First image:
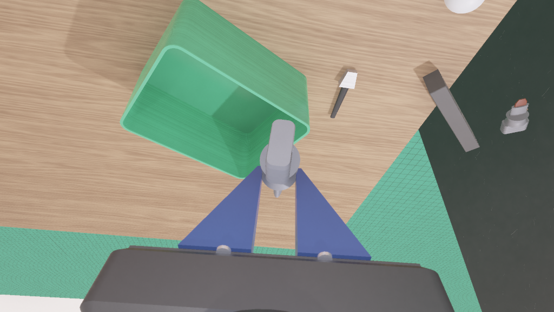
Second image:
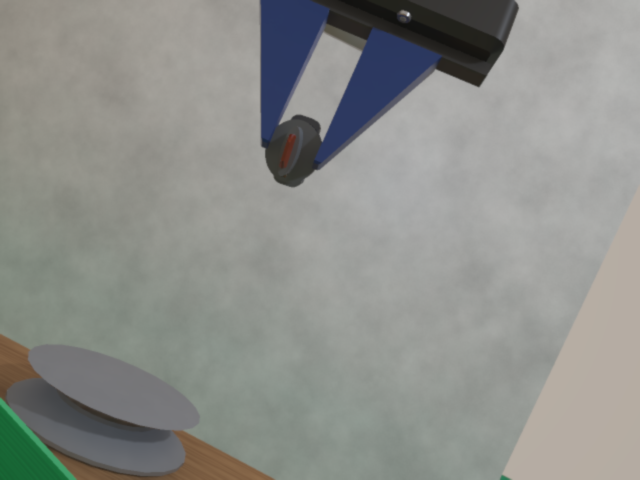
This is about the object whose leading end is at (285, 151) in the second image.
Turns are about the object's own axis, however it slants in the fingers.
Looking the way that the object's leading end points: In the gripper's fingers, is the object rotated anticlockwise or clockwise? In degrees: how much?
Clockwise, 4 deg
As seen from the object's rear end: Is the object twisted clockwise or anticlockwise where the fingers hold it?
Clockwise
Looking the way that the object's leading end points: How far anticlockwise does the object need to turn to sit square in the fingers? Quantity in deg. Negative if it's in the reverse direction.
4
